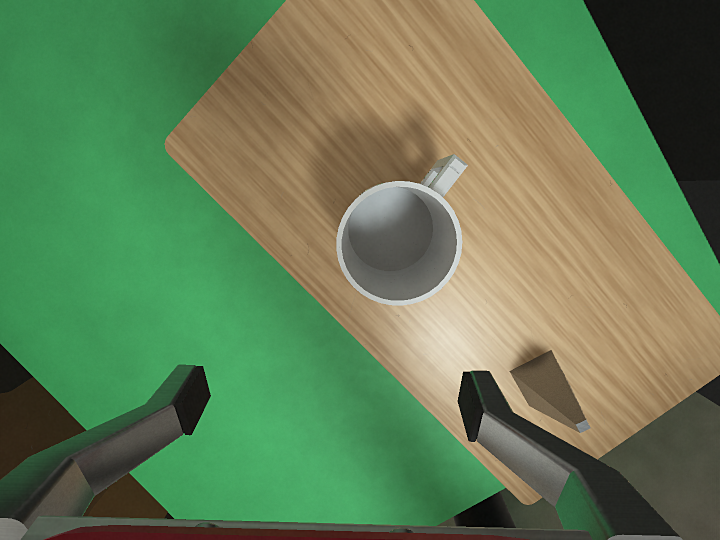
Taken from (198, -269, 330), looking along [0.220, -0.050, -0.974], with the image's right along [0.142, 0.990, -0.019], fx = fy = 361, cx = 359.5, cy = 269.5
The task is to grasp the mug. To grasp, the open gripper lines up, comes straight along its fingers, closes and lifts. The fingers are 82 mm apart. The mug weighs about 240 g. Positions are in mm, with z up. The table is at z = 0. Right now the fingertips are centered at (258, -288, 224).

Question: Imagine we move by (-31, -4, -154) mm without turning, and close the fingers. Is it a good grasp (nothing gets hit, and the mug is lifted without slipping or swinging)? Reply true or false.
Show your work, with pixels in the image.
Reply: Open fingertips: (283, 231) and (396, 233)
Their height above the table: 70 mm
Way in: clear.
The fingers overlap it by 25 mm from their tips.
Width at the pads: 4 mm
Once gripped, the pads press on it about 5° from head-on.
Weight: about 240 g
Center of mass: (397, 229)
The pads can hold that.
Answer: true

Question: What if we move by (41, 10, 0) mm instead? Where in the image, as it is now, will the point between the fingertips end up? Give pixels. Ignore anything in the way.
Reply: (379, 485)

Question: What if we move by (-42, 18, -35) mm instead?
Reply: (370, 233)
